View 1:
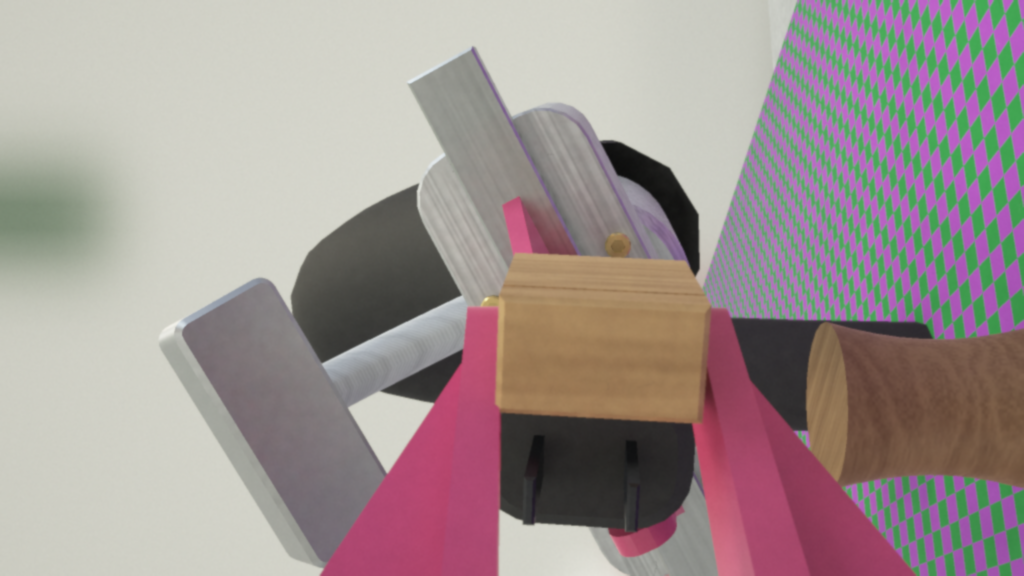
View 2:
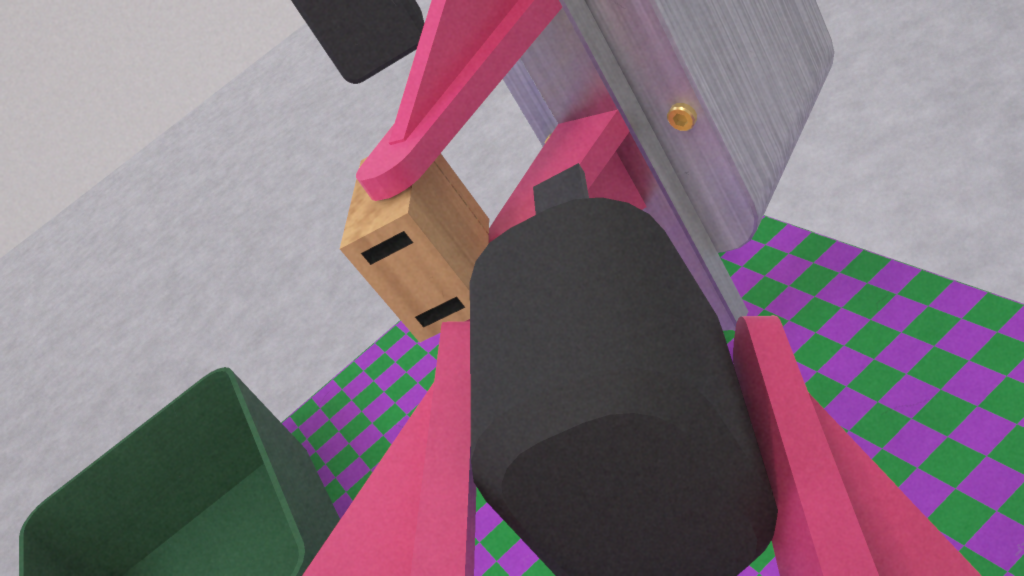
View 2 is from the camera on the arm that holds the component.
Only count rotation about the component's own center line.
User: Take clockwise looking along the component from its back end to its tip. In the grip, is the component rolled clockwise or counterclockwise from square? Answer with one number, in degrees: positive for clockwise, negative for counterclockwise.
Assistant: -30
